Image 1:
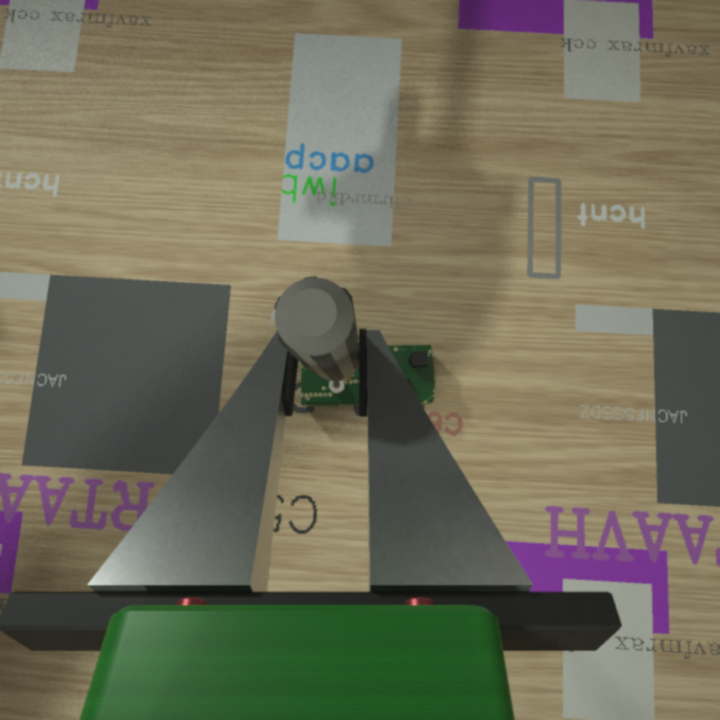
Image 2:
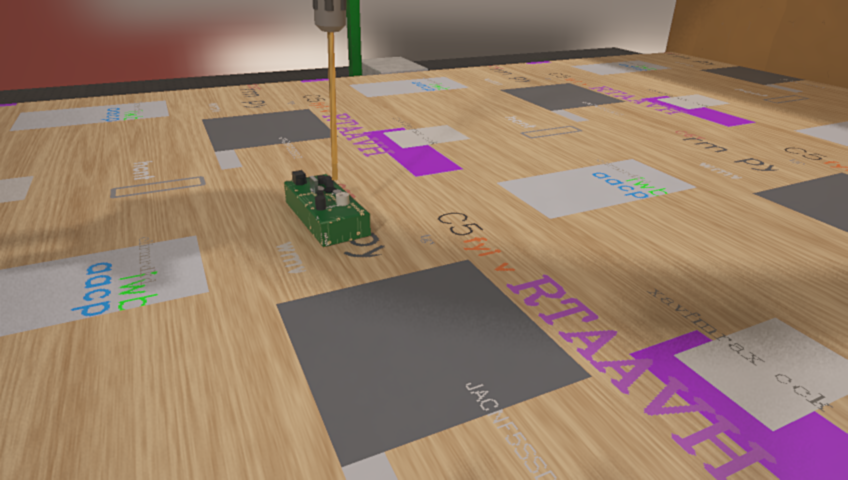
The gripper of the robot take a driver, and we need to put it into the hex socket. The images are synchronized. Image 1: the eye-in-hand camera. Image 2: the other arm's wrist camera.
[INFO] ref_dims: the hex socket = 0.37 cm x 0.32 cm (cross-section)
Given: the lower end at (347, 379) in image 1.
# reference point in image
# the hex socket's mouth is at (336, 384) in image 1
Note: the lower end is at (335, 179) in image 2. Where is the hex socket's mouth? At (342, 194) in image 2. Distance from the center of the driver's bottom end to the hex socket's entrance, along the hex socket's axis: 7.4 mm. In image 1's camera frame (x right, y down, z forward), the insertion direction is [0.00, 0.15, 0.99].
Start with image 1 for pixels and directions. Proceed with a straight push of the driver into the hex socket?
No. Move the driver 5 mm left and 2 mm down in the image. Then push it straight in.
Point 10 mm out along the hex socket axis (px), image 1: (335, 382)
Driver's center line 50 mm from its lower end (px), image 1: (341, 367)
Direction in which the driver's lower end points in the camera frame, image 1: [0.02, 0.12, 0.99]
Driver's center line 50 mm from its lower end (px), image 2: (332, 89)
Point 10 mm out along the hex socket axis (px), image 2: (341, 177)
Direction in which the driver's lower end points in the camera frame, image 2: [-0.05, 0.88, 0.48]
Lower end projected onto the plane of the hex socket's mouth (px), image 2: (335, 191)
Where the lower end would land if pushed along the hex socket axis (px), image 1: (347, 381)
